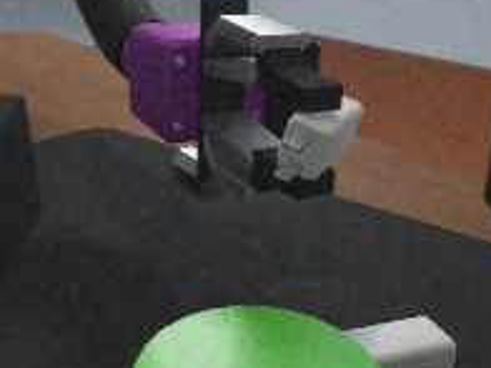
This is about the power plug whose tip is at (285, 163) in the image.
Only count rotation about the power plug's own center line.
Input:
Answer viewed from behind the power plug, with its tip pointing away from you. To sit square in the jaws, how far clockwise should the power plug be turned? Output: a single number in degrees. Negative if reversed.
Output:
15

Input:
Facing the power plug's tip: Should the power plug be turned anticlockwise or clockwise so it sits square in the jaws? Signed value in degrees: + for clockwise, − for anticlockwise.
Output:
-15

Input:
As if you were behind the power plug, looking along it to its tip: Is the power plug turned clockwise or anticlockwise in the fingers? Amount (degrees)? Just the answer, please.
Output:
Anticlockwise, 15°
